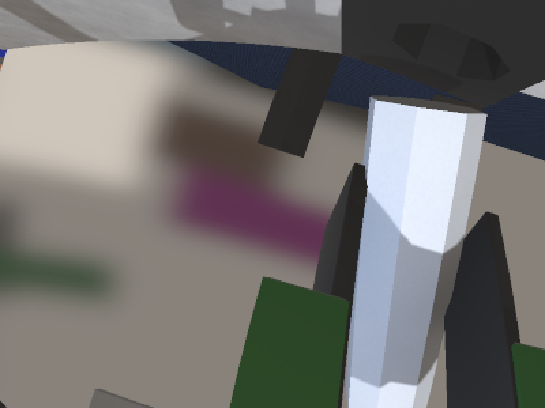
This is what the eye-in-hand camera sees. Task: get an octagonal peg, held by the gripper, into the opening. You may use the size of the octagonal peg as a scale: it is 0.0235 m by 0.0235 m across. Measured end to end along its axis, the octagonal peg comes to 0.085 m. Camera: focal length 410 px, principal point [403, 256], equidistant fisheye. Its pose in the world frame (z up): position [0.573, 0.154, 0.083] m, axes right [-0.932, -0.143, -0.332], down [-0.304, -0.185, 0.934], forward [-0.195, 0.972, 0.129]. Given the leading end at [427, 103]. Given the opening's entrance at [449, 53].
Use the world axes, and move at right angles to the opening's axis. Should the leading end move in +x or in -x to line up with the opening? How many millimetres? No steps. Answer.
-x, 0.1 mm
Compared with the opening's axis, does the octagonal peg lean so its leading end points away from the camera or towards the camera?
Towards
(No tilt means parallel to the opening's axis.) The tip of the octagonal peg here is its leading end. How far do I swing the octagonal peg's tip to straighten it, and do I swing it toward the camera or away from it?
18.4°, away from the camera
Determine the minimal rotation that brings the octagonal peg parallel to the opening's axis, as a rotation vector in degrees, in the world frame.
[16, 14, 0]
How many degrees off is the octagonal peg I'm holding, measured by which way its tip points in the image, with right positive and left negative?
-11.6°
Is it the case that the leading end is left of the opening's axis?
Yes
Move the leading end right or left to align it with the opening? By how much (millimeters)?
Right, 0.7 mm
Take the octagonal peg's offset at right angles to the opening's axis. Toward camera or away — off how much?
4.2 mm away from the camera.
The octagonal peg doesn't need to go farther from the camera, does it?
No, it doesn't.
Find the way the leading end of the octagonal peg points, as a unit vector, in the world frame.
[0.24, -0.28, -0.93]
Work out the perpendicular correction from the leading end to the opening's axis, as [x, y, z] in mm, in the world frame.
[-0.1, -4.2, 0.0]
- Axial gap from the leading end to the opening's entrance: 11.1 mm
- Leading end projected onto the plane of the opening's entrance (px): [444, 58]
